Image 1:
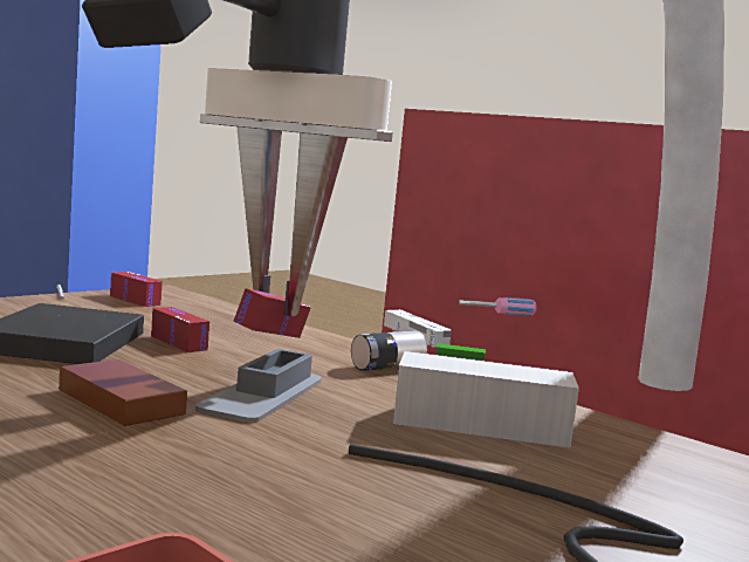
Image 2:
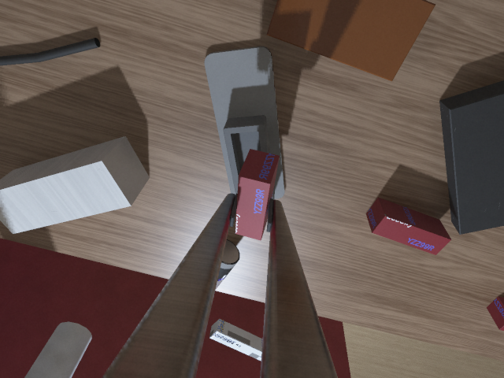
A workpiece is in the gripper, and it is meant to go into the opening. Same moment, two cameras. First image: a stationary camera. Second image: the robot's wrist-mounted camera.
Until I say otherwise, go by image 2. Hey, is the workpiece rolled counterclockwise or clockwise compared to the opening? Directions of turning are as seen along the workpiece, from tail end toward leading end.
Clockwise

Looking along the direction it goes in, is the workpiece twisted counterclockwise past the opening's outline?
No.

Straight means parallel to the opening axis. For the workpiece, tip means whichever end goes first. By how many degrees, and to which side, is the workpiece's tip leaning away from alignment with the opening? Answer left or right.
8 degrees, right

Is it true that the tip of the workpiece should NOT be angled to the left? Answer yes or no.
no

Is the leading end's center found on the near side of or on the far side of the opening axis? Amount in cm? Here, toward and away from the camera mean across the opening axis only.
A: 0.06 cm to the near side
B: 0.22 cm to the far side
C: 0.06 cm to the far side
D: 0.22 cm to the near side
D

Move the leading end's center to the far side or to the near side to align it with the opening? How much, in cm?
0.22 cm to the far side

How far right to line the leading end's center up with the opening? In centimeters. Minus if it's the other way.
-0.78

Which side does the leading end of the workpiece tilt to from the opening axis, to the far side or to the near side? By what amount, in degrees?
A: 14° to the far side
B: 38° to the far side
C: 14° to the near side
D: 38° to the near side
C
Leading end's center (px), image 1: (267, 330)
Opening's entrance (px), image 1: (276, 360)
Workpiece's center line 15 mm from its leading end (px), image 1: (275, 307)
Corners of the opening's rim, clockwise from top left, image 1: (246, 367), (281, 350), (305, 354), (272, 371)
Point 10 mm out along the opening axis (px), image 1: (278, 345)
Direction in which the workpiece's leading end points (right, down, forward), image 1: [-0.35, 0.94, 0.03]
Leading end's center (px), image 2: (260, 184)
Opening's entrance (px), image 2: (250, 169)
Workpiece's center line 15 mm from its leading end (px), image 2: (254, 202)
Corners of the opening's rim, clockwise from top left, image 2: (230, 133), (258, 131), (267, 200), (243, 202)
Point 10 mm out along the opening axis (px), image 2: (248, 177)
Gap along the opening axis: 1.84 cm
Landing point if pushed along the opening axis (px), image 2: (262, 168)
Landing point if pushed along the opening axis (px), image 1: (265, 358)
